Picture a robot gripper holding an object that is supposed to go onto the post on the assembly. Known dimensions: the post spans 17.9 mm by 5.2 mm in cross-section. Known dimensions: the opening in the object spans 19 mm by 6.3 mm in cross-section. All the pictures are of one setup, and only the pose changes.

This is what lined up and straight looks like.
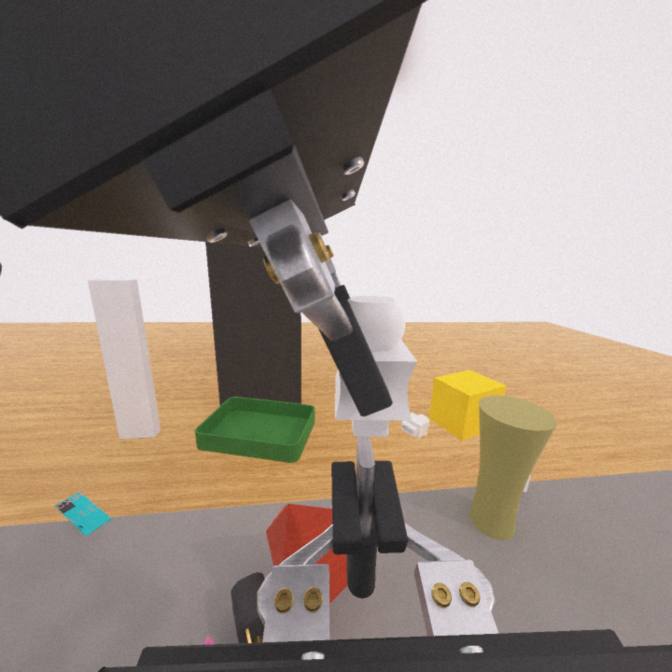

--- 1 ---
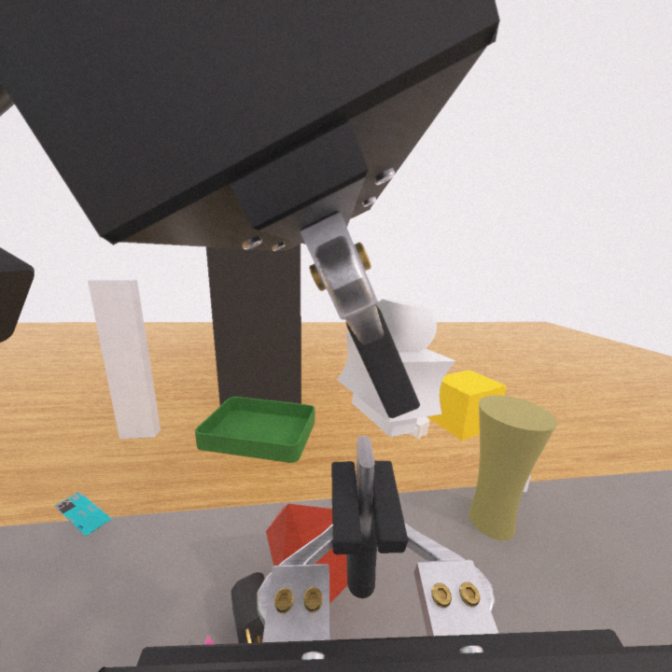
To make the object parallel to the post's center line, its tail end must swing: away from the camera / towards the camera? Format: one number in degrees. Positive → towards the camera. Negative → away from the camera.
4
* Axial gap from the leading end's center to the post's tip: 12.8 mm

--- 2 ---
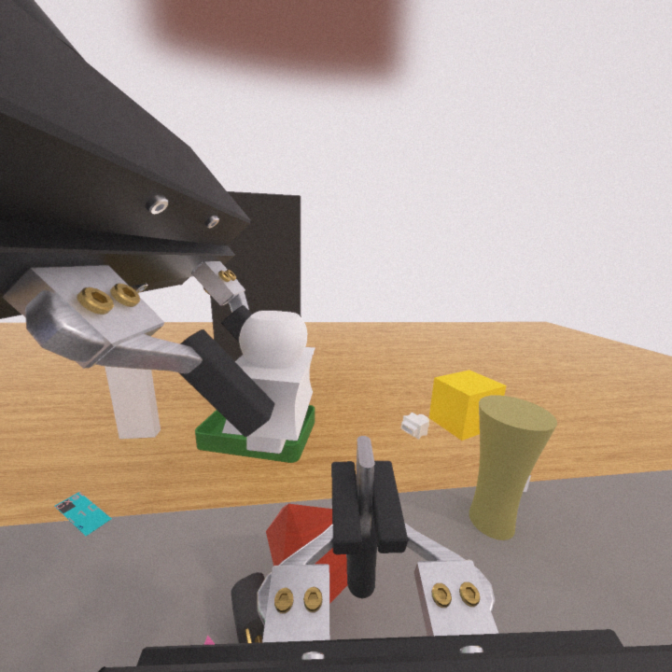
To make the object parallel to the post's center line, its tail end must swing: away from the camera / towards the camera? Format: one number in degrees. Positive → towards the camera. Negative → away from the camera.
0
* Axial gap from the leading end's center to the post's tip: 8.7 mm
